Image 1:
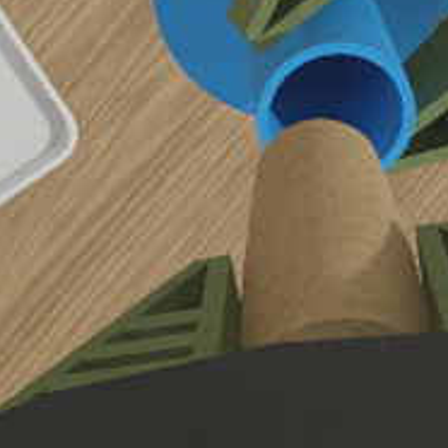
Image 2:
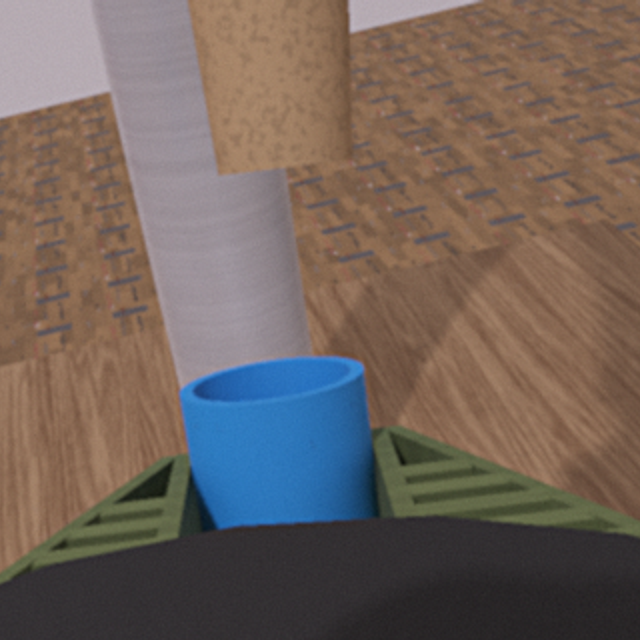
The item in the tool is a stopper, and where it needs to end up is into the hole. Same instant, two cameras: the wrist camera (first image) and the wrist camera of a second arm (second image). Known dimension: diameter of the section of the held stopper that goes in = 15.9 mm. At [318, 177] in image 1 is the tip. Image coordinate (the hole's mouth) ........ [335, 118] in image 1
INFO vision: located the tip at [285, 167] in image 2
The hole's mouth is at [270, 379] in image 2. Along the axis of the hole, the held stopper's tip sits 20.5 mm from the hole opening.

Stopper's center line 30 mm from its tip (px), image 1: [334, 328]
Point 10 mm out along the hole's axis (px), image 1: [345, 153]
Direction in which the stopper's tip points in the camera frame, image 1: [0.02, -0.51, 0.86]
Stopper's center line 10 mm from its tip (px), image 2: [274, 59]
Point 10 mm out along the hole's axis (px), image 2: [257, 282]
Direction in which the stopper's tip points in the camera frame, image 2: [0.12, 0.96, 0.26]
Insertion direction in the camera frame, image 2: [0.15, 0.94, 0.30]
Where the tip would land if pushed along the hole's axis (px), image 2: [311, 369]
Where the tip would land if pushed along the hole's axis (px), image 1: [301, 102]

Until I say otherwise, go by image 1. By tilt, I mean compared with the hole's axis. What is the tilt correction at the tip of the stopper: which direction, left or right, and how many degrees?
Left, 2.8°

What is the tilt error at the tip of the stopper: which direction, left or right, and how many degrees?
Right, 2.8°

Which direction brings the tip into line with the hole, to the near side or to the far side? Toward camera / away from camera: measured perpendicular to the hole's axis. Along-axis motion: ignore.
Far side

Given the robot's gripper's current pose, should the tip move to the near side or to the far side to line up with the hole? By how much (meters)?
Far side, 0.0031 m
